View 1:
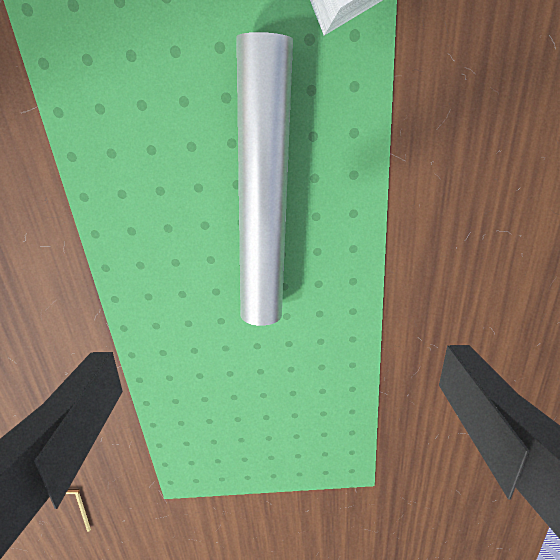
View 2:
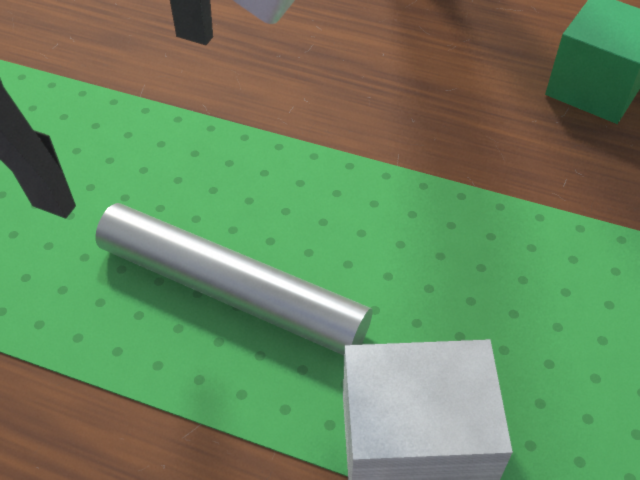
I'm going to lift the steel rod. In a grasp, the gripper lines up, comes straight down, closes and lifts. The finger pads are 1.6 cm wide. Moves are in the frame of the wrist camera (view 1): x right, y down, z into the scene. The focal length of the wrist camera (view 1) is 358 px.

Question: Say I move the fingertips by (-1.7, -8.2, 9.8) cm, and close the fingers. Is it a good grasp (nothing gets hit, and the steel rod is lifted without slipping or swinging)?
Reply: Yes

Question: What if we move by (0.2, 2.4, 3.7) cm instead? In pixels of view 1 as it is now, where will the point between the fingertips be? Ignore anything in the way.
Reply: (286, 403)
